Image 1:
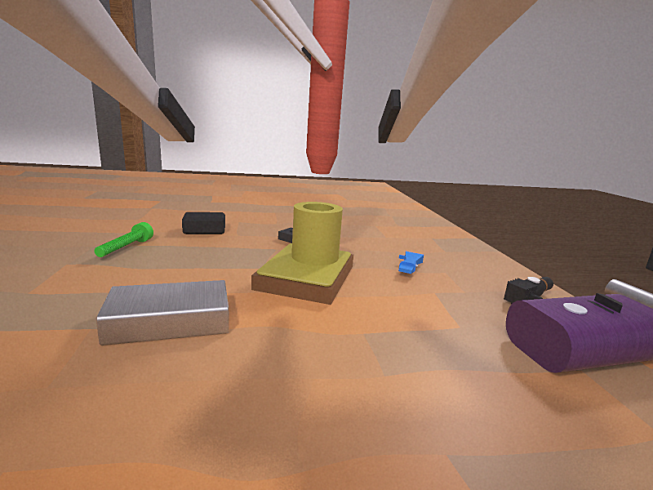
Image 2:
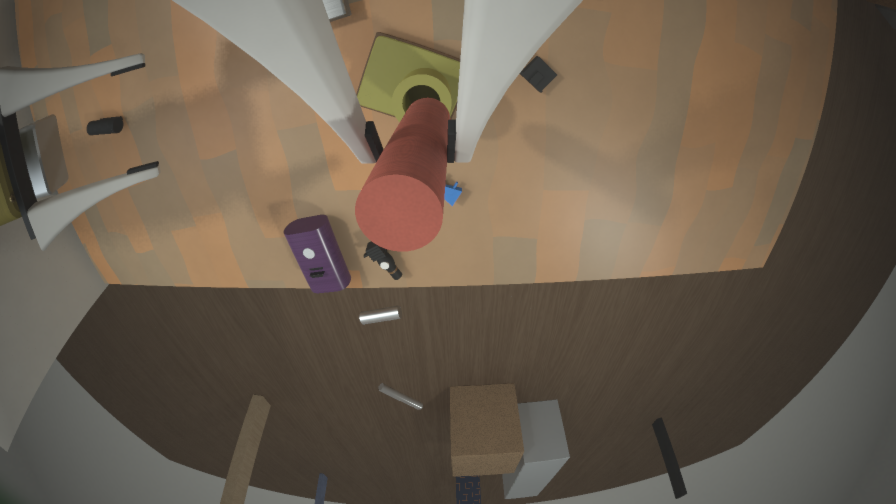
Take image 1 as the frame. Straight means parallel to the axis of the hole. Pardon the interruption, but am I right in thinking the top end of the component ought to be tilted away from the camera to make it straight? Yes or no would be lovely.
Yes
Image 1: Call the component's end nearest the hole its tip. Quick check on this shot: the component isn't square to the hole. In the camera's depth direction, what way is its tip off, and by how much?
Away from the camera, 2°
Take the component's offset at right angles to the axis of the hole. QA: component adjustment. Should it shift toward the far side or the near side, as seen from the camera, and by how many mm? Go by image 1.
Near side, 5 mm
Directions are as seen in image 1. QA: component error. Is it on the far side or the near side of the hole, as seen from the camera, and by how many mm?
Far side, 5 mm
